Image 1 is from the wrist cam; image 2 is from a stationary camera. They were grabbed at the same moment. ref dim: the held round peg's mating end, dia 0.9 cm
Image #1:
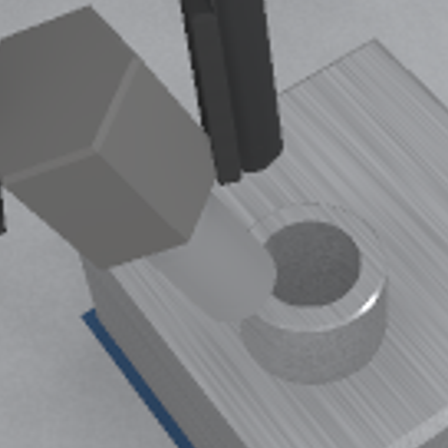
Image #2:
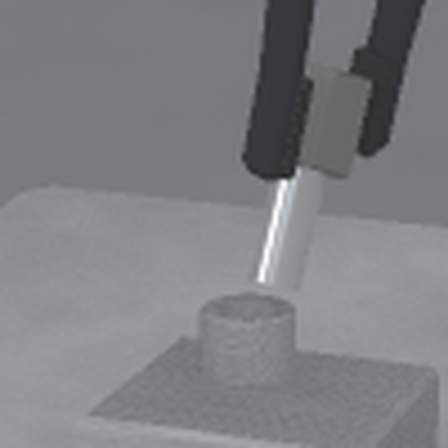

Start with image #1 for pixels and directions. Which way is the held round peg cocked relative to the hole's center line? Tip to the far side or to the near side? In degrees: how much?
Far side, 5°
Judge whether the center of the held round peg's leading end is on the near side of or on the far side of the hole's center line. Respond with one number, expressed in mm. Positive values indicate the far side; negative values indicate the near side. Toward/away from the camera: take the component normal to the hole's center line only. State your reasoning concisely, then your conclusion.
Image #1: tip at (235, 281), hole at (309, 263)
Image #2: tip at (273, 285), hole at (248, 307)
Let g be the gap along the axis, d the offset away from image #1's camera, and s the offset to the right in image #1
s ≈ -7.8 mm
In image #1 it looks -1.4 mm out along the axis: 0.56 g + 0.83 d + 0.04 s = -1.4
In image #2 it looks 3.8 mm out along the axis: 0.95 g - 0.23 d - 0.19 s = 3.8
Solving: g = 1.8 mm, d = -2.5 mm
Final answer: -2.5
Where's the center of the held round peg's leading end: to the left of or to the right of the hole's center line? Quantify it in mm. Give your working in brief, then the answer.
Tip at (235, 281), hole at (309, 263)
Gap along the axis ≈ 1.8 mm
Pushed straight in, it lands at (236, 290)
Its miss has a component of 75.1 px left
Scale that way ≈ 9.62 px/mm
Offset = 75.1 / 9.62 = 7.8 mm
Final answer: Left, 7.8 mm
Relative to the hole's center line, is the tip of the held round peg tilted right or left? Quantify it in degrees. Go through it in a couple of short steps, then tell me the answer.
Tip at (235, 281)
30 mm back along its center line: (90, 136)
If it were straight, that would be at (208, 89)
The difference has a component of 122.9 px left
At about 11.7 px/mm, that's 122.9 / 11.7 = 10.5 mm
Its back end leans asin(10.5 / 30) = 20° that way, so its tip points right
Final answer: Right, 20°
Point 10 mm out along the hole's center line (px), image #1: (306, 206)
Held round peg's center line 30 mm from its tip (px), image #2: (314, 114)
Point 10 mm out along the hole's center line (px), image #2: (248, 250)
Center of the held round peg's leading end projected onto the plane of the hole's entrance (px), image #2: (273, 295)
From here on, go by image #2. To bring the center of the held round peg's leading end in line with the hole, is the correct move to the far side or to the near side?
Near side
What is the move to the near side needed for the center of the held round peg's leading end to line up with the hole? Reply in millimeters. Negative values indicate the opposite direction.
6.9
